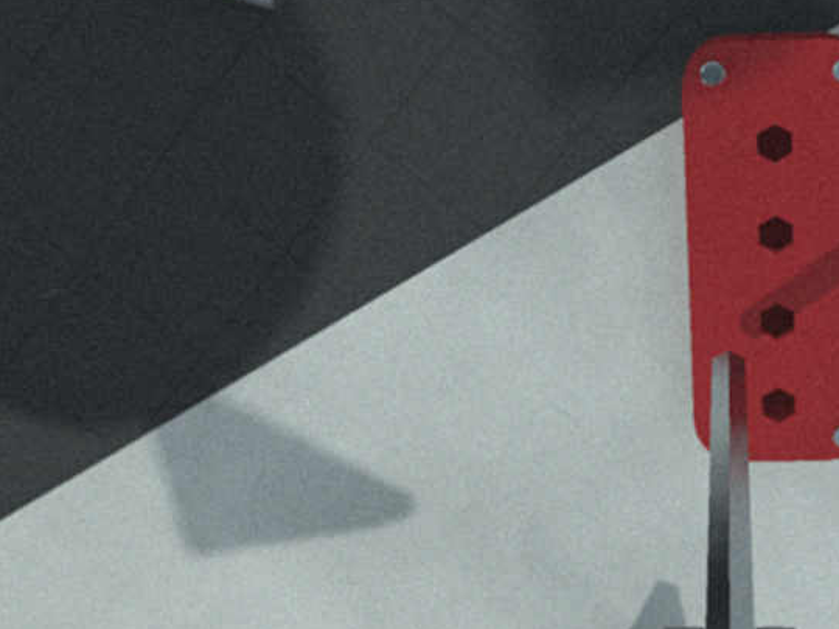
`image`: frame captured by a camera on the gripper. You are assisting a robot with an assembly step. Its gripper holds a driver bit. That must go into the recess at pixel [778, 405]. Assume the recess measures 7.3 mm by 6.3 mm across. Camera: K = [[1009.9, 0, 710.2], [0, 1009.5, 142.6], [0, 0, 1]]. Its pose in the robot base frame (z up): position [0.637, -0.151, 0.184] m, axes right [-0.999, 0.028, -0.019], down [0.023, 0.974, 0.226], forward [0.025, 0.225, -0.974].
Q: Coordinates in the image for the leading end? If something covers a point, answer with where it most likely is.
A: (728, 366)
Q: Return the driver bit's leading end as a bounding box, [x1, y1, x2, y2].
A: [712, 350, 745, 381]
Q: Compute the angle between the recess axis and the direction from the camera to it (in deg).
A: 28°
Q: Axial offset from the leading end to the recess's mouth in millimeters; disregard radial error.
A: 9 mm
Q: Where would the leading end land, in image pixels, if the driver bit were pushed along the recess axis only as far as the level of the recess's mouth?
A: (728, 344)
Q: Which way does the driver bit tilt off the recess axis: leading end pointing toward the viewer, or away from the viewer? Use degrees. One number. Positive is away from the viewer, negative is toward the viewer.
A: -4
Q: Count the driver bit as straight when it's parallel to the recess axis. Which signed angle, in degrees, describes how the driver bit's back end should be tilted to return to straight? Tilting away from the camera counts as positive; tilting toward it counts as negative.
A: -4°
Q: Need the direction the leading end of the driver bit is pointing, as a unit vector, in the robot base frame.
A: [0.00, -0.07, -1.00]
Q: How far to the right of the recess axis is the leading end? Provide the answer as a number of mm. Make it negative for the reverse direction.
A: -9
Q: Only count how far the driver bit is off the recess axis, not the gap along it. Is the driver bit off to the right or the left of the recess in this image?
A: The left
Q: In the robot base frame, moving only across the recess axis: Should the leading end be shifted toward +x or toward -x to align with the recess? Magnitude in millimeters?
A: -x, 9 mm
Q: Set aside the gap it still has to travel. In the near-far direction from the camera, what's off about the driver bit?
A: It's too near the camera.
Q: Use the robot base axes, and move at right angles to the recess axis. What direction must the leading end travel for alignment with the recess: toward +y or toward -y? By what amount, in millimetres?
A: +y, 13 mm
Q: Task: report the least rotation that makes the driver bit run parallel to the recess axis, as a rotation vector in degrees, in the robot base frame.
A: [4, 0, 0]
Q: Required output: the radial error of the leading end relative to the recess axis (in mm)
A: 15 mm
